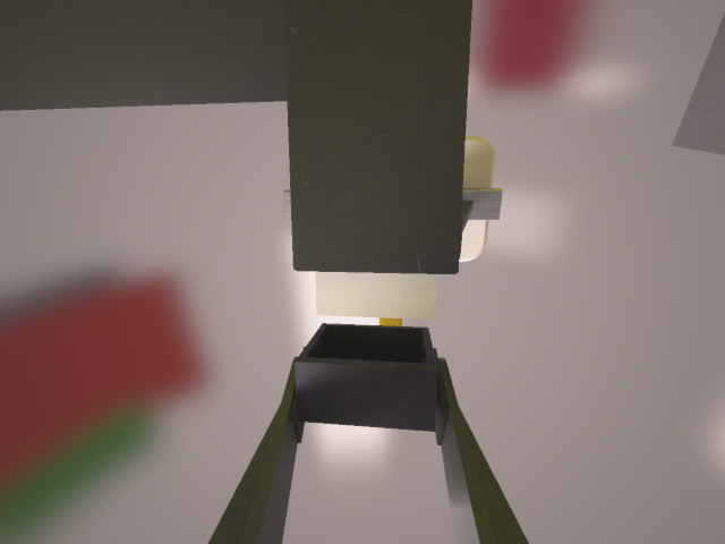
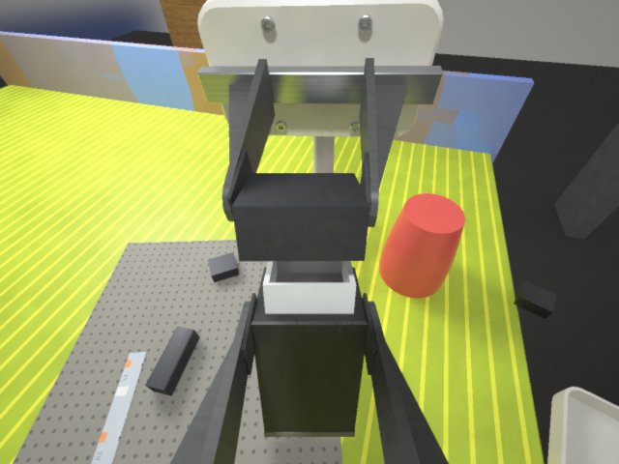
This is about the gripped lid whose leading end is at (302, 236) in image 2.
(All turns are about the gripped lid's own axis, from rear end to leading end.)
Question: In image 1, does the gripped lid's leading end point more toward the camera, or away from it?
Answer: Toward
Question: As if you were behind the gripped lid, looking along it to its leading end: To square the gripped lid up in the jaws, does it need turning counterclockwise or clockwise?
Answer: Clockwise
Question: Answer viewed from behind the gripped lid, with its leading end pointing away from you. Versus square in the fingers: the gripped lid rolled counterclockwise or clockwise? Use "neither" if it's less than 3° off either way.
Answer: Counterclockwise
